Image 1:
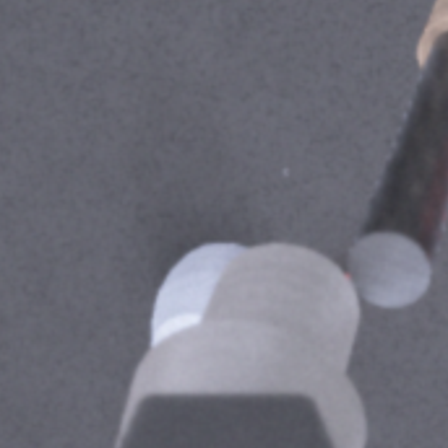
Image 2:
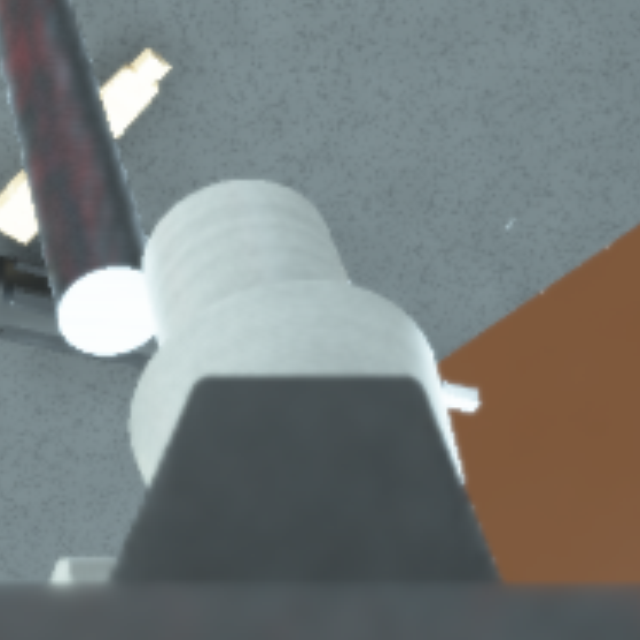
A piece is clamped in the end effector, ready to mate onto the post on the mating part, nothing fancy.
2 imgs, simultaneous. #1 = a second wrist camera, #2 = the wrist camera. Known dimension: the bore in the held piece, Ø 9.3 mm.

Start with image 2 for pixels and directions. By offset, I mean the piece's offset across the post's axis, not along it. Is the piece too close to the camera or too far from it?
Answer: Too close
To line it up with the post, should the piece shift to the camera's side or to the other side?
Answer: the other side
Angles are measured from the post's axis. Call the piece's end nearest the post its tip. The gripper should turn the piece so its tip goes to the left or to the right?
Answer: So the tip goes to the left.
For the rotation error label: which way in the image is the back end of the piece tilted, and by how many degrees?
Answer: Left, 2°
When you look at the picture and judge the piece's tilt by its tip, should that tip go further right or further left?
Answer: The tip should go further left.
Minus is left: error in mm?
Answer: 11.0 mm
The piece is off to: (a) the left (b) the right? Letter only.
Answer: b
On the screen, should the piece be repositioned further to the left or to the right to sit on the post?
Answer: It should be repositioned further to the left.
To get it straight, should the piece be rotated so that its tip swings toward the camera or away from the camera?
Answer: Toward the camera
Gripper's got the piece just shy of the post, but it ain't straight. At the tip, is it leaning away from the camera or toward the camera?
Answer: Away
